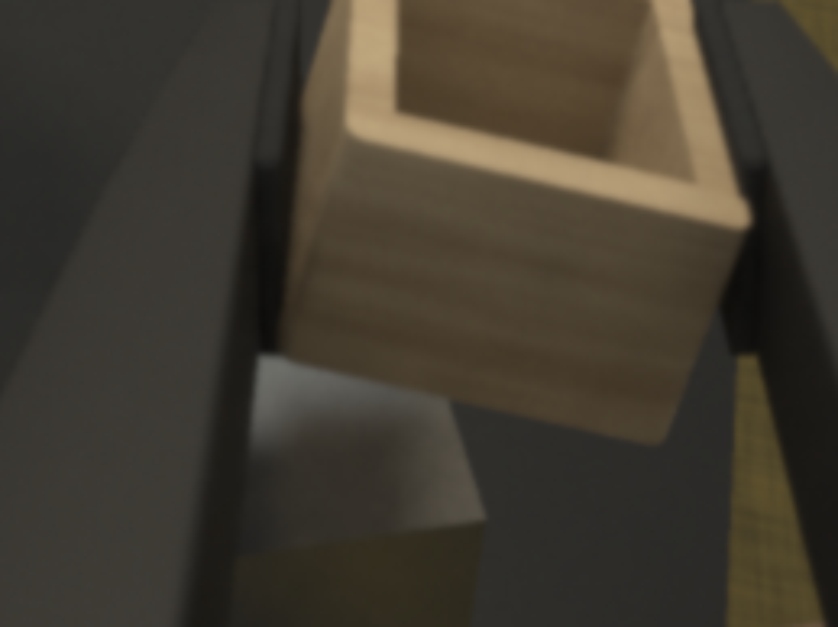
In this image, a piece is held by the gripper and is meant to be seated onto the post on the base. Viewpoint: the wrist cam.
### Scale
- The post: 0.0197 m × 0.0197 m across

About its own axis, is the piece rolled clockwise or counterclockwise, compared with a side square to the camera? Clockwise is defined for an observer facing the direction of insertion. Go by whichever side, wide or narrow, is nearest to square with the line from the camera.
counterclockwise
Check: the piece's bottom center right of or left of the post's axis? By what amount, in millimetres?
right, 9.1 mm
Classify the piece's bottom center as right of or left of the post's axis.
right
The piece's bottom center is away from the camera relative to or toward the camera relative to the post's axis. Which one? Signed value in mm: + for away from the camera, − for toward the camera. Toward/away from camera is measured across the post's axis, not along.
3.7
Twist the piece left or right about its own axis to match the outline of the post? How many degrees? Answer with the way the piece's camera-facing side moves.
right, 14°
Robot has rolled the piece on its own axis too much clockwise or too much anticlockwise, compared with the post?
clockwise
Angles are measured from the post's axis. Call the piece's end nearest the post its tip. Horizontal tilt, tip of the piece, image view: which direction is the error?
Left
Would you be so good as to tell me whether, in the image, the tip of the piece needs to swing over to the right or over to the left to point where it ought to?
It needs to swing 9° over to the right.
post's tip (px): (322, 419)
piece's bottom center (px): (465, 255)
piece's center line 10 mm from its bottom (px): (503, 144)
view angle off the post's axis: 44°
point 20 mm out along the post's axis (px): (347, 192)
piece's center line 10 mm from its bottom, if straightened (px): (481, 140)
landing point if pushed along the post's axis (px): (446, 398)
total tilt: 10°
